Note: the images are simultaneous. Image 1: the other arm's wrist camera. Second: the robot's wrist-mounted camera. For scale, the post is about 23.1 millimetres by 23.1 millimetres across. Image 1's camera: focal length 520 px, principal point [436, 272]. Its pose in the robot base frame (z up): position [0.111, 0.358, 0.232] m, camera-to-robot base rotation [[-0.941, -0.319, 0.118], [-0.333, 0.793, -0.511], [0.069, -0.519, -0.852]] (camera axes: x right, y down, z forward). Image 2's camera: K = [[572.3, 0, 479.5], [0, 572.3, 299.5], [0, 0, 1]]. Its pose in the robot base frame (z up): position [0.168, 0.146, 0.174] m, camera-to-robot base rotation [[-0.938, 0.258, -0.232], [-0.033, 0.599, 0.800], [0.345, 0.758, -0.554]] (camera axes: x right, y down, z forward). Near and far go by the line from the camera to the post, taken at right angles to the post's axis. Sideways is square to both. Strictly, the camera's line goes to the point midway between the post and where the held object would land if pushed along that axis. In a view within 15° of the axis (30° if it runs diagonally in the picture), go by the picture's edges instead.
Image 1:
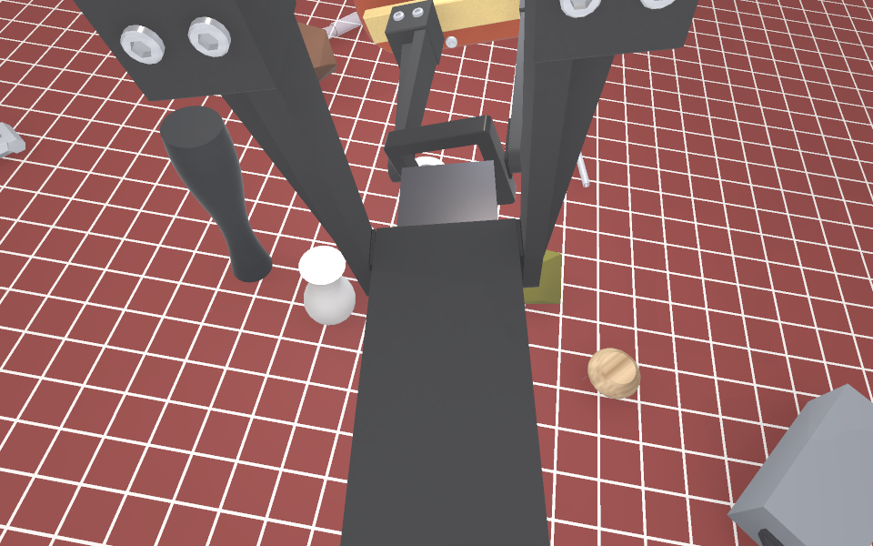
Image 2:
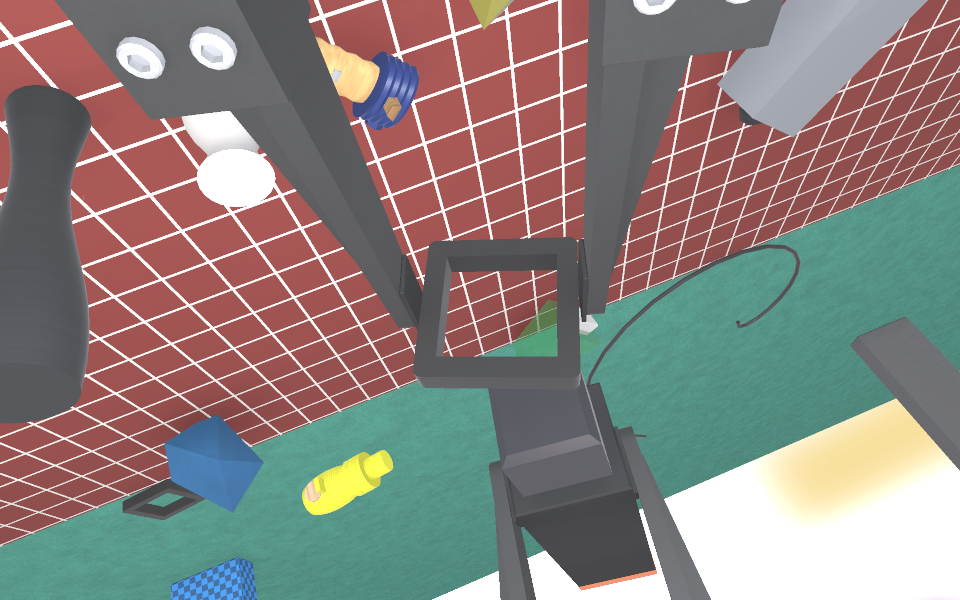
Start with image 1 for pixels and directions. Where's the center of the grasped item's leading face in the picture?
[451, 177]

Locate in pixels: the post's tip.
[451, 191]

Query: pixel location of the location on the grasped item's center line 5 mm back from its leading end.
[453, 165]

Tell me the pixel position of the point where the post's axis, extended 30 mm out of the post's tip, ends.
[451, 122]

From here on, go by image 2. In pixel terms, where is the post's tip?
[538, 406]

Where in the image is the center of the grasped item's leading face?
[501, 317]

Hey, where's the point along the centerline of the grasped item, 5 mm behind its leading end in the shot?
[499, 306]

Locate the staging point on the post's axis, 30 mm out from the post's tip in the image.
[505, 341]

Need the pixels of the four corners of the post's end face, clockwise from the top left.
[493, 382], [568, 361], [589, 434], [506, 455]

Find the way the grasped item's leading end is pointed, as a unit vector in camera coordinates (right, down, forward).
[0.13, 0.50, 0.85]

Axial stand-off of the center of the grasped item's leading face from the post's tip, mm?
20.1 mm

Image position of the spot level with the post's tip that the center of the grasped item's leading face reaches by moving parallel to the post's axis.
[523, 361]

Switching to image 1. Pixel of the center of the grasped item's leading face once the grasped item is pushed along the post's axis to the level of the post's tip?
[451, 224]

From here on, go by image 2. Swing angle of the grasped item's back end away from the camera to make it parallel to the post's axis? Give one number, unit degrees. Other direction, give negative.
9

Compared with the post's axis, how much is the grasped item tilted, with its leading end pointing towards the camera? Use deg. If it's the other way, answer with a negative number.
-9

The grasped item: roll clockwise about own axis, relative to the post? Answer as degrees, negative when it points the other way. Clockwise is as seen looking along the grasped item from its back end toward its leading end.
13

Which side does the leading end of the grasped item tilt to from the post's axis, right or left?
Left

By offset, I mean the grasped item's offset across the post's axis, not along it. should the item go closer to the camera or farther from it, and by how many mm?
closer to the camera, 13.0 mm

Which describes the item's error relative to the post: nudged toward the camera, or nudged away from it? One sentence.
It's nudged away from the camera.

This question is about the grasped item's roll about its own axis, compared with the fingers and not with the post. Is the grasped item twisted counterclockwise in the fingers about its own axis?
No

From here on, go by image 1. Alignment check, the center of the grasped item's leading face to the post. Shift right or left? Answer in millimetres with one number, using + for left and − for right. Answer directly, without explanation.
0.0
